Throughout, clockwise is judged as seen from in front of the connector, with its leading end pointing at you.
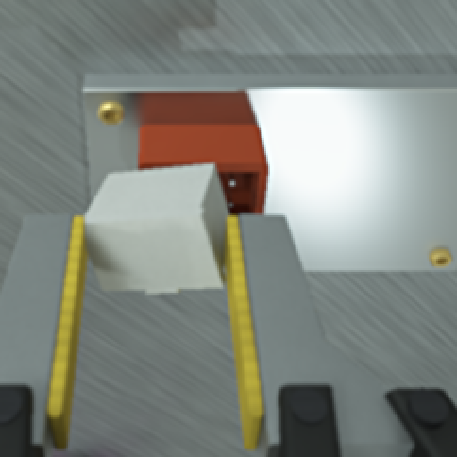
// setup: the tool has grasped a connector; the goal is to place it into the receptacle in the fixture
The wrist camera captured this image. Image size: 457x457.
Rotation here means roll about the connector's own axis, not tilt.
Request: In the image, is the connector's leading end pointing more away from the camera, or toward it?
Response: away
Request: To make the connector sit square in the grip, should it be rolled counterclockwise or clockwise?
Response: counterclockwise
